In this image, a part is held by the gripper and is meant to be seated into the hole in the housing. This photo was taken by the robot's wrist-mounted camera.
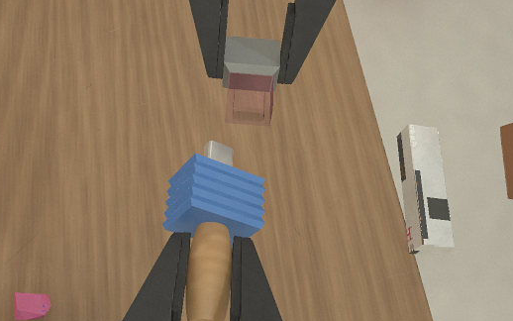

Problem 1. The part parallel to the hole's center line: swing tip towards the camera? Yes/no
Yes
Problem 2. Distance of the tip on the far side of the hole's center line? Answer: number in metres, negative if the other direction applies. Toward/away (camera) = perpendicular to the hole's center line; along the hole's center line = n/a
0.0025
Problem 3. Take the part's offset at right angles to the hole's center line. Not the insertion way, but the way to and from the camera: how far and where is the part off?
2.5 mm too far from the camera
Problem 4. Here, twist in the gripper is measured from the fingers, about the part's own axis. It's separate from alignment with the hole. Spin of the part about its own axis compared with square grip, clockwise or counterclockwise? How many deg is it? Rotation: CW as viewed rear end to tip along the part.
27 deg clockwise
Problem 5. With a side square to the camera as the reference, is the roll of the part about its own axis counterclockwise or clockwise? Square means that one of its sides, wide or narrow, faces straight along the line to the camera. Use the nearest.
Clockwise
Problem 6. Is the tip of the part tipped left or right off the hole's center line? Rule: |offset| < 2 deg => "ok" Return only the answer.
ok
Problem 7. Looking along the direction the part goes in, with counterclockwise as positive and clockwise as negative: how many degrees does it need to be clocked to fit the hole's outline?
27°
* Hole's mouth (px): (248, 116)
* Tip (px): (219, 147)
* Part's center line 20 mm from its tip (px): (213, 215)
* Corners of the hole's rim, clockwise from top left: (233, 110), (264, 113), (263, 122), (232, 119)
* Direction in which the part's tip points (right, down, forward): [0.04, -0.77, 0.64]
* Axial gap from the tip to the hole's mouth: 0.0084 m
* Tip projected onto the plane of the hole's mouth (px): (221, 119)
